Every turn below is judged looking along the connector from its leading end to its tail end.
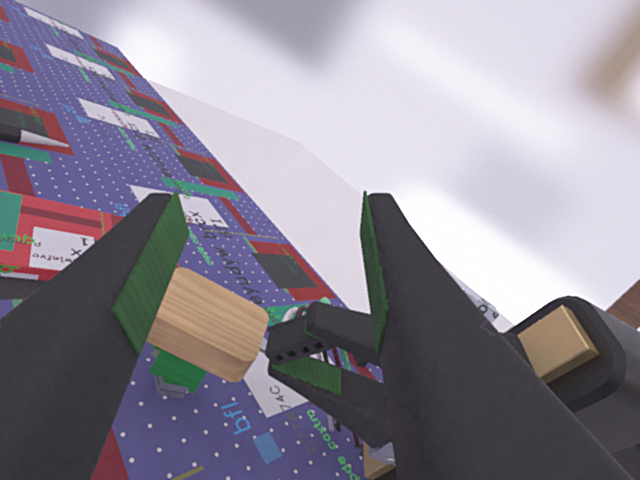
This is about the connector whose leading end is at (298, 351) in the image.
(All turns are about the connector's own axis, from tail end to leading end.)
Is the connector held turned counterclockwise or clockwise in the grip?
Clockwise
